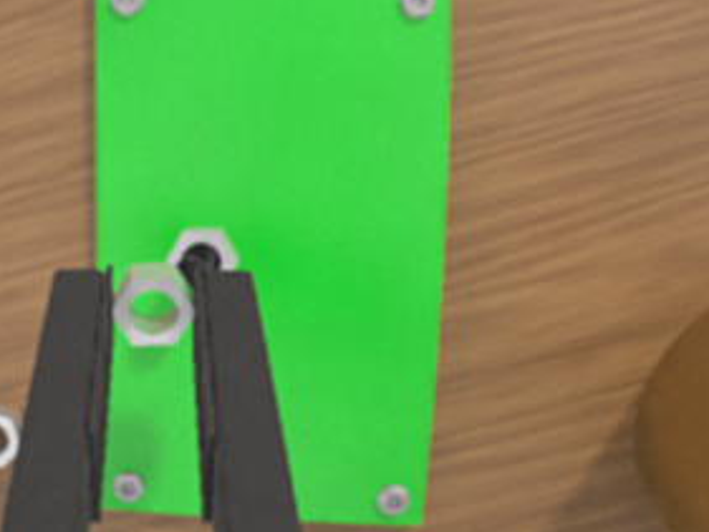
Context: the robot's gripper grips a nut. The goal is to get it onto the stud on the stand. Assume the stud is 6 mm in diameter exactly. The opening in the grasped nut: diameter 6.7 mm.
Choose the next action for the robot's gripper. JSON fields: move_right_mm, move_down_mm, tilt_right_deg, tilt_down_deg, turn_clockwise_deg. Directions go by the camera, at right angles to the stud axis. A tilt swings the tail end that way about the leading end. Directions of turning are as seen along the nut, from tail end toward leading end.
{"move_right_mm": 3.9, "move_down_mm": -0.6, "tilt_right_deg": -9, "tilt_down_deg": -15, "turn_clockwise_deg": 0}

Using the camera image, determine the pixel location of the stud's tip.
(191, 277)

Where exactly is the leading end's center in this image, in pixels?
(153, 294)

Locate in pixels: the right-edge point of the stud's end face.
(211, 278)

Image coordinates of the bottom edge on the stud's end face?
(191, 297)

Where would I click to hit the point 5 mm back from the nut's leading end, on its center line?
(153, 312)

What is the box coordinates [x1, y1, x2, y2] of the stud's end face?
[171, 257, 210, 297]

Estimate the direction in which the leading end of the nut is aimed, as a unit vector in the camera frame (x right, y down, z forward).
[0.00, -0.45, 0.89]

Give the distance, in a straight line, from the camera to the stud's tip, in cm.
13.9 cm

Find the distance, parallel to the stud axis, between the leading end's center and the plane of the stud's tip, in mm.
Hard to tell from nearly end-on: about 1 to 16 mm. A side view would settle it.

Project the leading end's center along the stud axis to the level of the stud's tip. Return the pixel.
(164, 280)

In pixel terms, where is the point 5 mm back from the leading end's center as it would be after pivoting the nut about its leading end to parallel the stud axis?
(146, 302)
